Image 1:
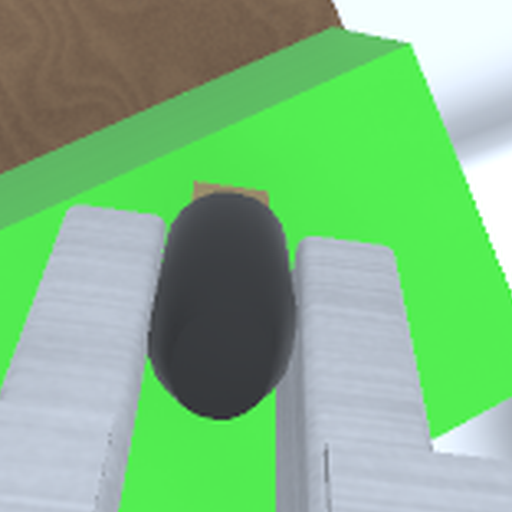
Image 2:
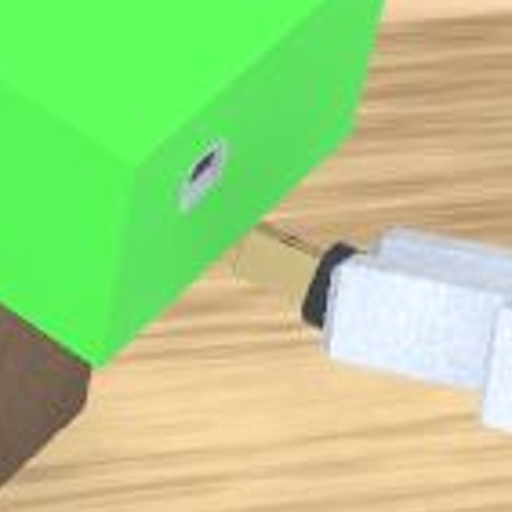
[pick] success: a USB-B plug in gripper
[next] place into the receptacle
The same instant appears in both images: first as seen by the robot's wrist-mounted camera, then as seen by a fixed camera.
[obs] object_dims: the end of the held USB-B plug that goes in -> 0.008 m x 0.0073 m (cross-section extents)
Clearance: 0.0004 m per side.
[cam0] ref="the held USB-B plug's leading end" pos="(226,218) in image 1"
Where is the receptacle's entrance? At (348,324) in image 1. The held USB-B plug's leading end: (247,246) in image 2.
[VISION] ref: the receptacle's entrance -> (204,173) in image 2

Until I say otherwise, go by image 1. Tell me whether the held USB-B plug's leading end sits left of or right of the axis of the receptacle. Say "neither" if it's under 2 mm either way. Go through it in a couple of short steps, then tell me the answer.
Tip at (226,218), receptacle at (348,324)
Gap along the axis ≈ 5.1 mm
Pushed straight in, it lands at (220,208)
Its miss has a component of 128.8 px left
Scale that way ≈ 8.6 px/mm
Offset = 128.8 / 8.6 = 15.0 mm
So: Left

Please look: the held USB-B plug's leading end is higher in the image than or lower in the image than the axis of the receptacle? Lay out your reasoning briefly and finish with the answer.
Tip at (226,218), receptacle at (348,324)
Gap along the axis ≈ 5.1 mm
Pushed straight in, it lands at (220,208)
Its miss has a component of 124.3 px up in the image
Scale that way ≈ 8.83 px/mm
Offset = 124.3 / 8.83 = 14.1 mm
So: Higher

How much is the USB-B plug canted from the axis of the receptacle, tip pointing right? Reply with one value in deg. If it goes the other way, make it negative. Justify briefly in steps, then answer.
Tip at (226,218)
30 mm back along its center line: (222,336)
If it were straight, that would be at (275,305)
The difference has a component of 51.9 px left
At about 12.48 px/mm, that's 51.9 / 12.48 = 4.2 mm
Its rear end leans asin(4.2 / 30) = 8° that way, so its tip points right
So: 8

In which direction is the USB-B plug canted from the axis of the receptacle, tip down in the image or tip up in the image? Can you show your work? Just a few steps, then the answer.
Tip at (226,218)
30 mm back along its center line: (222,336)
If it were straight, that would be at (275,305)
The difference has a component of 29.5 px down in the image
At about 12.72 px/mm, that's 29.5 / 12.72 = 2.3 mm
Its rear end leans asin(2.3 / 30) = 4° that way, so its tip points up in the image
So: Up

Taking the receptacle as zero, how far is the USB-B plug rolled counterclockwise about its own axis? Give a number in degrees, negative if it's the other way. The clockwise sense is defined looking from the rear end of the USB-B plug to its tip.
-31

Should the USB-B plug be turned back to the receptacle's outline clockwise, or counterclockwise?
counterclockwise
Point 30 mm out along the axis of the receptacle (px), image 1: (433,438)
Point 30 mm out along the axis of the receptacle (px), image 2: (376,283)
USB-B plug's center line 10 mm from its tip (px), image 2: (307,274)
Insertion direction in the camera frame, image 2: [-0.77, -0.51, 0.38]
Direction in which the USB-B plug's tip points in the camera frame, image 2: [-0.86, -0.41, 0.30]
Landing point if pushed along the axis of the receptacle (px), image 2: (220,229)
